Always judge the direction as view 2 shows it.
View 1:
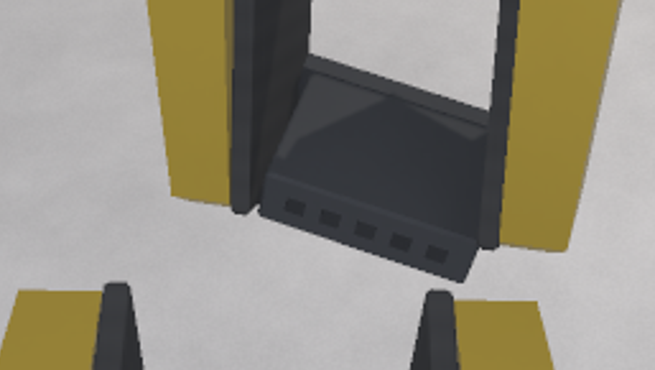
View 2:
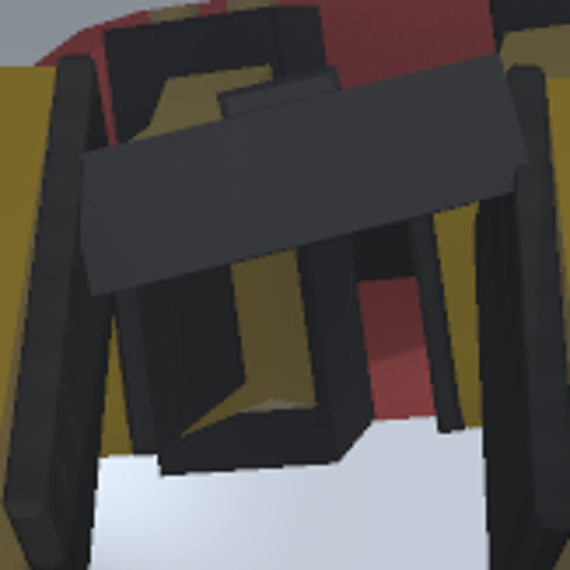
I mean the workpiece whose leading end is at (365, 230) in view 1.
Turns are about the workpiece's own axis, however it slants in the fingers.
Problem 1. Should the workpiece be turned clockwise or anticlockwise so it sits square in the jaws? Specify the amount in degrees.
15° clockwise
